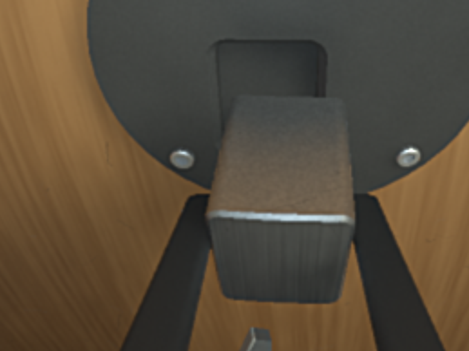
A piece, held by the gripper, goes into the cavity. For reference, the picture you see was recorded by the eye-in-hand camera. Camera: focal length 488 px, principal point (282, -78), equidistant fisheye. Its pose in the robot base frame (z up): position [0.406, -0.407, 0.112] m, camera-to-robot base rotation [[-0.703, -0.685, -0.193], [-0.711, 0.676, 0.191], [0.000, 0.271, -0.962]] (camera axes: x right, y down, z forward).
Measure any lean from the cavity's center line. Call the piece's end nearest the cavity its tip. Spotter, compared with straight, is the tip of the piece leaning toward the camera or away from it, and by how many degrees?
Toward the camera, 4°
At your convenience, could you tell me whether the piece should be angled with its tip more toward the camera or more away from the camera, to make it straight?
Away
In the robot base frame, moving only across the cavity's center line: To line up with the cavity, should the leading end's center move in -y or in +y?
+y
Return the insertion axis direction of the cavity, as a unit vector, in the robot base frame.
[0.00, 0.00, -1.00]
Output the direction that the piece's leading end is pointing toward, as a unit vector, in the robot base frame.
[0.01, -0.08, -1.00]
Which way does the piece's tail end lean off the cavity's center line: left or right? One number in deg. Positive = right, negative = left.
-3
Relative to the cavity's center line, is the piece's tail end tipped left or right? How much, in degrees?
3° left
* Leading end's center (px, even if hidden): (287, 149)
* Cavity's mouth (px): (267, 103)
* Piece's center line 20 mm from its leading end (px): (283, 217)
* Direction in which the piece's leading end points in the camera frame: [0.05, -0.33, 0.94]
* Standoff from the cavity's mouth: 1.76 cm
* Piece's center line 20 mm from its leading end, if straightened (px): (288, 213)
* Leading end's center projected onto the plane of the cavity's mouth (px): (286, 104)
